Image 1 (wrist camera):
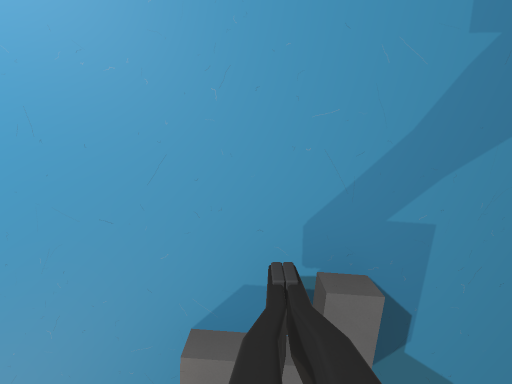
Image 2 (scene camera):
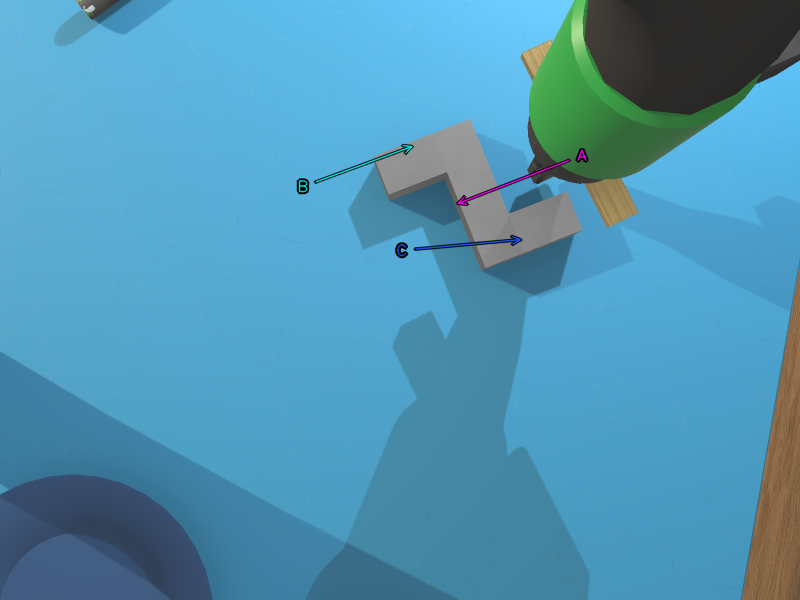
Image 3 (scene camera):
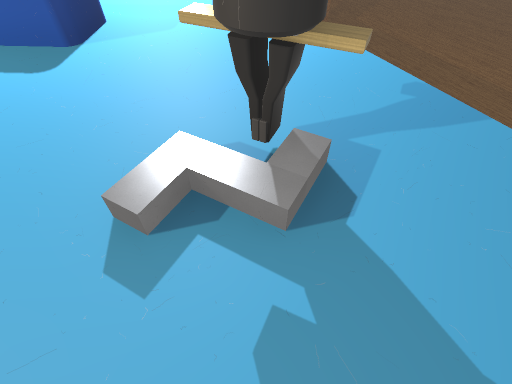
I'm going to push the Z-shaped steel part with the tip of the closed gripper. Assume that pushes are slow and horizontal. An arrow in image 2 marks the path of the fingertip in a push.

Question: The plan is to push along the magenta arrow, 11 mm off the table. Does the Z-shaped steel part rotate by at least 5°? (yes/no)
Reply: no
